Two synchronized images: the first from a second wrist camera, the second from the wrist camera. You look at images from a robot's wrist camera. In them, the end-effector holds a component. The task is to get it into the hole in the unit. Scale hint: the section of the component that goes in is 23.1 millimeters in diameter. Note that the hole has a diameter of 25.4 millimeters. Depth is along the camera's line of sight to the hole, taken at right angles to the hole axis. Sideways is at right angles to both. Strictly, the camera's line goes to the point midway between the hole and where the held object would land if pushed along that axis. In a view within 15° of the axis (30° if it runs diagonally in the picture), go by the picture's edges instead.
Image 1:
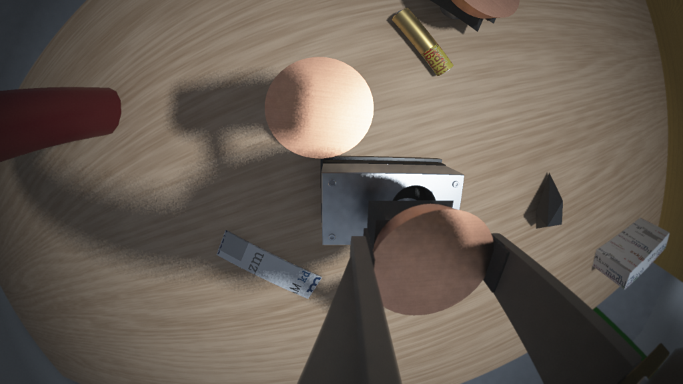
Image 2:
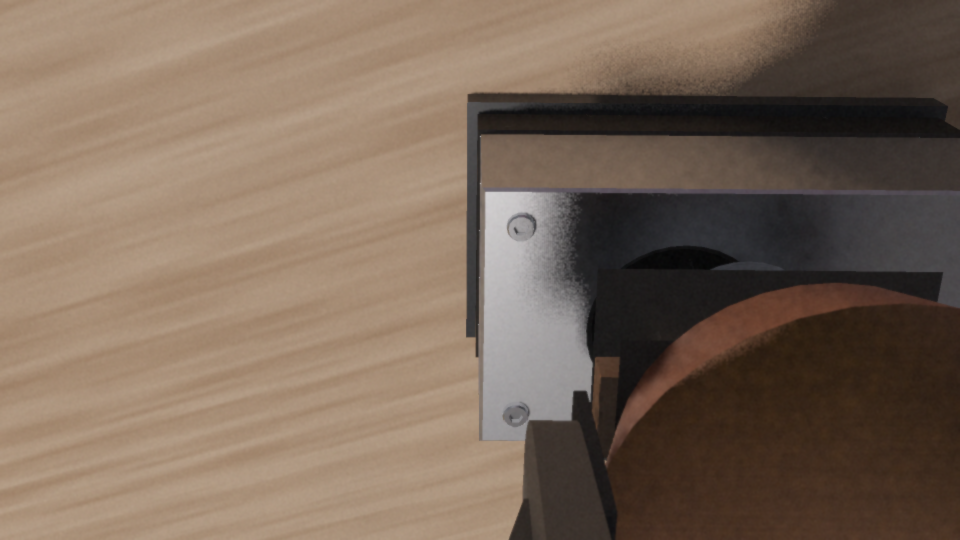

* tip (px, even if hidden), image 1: (402, 213)
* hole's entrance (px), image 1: (414, 208)
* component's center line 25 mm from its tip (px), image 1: (415, 235)
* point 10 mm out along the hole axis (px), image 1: (419, 215)
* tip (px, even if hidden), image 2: (728, 320)
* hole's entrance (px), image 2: (678, 330)
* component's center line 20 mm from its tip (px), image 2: (767, 385)
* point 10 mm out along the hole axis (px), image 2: (692, 364)
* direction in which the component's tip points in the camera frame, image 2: [0.00, -0.36, 0.93]
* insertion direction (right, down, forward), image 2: [-0.01, -0.41, 0.91]
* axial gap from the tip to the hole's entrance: 1.3 mm
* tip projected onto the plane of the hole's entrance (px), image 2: (726, 316)
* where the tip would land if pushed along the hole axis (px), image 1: (401, 212)
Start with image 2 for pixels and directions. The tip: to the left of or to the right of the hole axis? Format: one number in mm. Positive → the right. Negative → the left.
7.2
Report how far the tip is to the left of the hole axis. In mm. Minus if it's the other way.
-7.2
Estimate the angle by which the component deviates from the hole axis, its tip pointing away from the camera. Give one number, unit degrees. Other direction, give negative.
3.0
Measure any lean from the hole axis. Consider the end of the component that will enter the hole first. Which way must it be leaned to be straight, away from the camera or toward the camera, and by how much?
Toward the camera, 3.0°
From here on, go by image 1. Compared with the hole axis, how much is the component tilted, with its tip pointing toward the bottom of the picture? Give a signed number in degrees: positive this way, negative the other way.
-3.2
